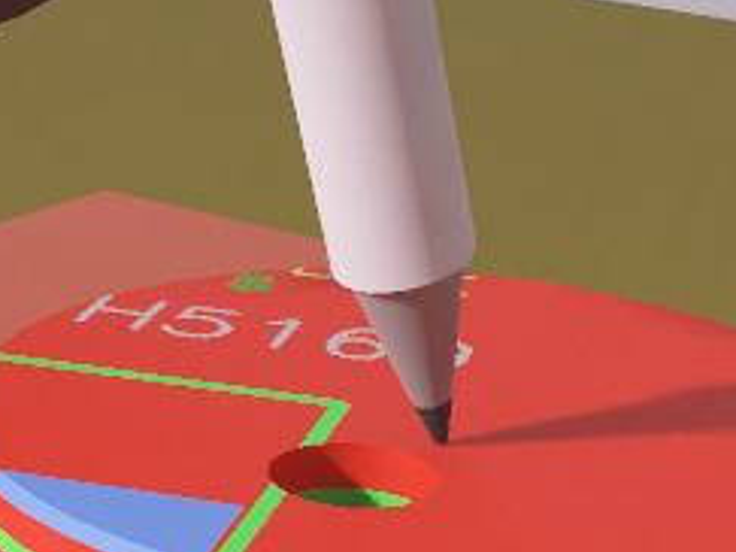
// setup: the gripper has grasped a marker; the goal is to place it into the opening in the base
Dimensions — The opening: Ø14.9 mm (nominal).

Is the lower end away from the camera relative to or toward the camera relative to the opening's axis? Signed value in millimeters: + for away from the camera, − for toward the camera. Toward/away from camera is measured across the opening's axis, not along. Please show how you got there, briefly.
Lower end at (441, 441), opening at (353, 474)
Gap along the axis ≈ 0.3 mm
Pushed straight in, it lands at (440, 444)
Its miss has a component of 35.4 px away from the camera
Scale that way ≈ 4.16 px/mm
Offset = 35.4 / 4.16 = 8.5 mm
Answer: +8.5
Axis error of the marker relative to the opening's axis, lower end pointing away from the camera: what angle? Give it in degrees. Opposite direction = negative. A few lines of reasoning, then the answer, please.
If it were straight, the marker would be seen about 69° from end-on
It's seen about 59° from end-on
Its upper end leans 69 - 59 = 10° toward the camera, so its lower end points away from the camera
Answer: +10
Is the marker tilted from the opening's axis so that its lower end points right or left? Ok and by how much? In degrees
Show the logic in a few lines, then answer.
Lower end at (441, 441)
30 mm back along its center line: (378, 128)
If it were straight, that would be at (468, 101)
The difference has a component of 88.3 px left
At about 12.17 px/mm, that's 88.3 / 12.17 = 7.3 mm
Its upper end leans asin(7.3 / 30) = 14° that way, so its lower end points right
Answer: right, 14 degrees
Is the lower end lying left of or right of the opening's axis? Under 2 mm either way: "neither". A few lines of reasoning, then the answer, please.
Lower end at (441, 441), opening at (353, 474)
Gap along the axis ≈ 0.3 mm
Pushed straight in, it lands at (440, 444)
Its miss has a component of 85.0 px right
Scale that way ≈ 11.36 px/mm
Offset = 85.0 / 11.36 = 7.5 mm
Answer: right
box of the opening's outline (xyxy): [267, 442, 439, 508]
